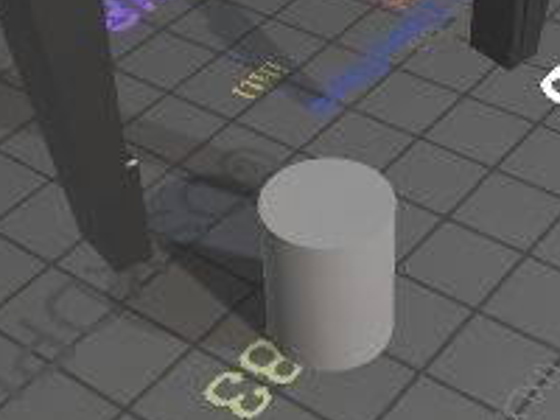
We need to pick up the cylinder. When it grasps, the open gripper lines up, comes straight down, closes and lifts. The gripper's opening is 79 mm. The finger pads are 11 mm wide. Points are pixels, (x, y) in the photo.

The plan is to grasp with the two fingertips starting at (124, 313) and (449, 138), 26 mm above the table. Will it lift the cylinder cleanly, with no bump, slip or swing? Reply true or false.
true
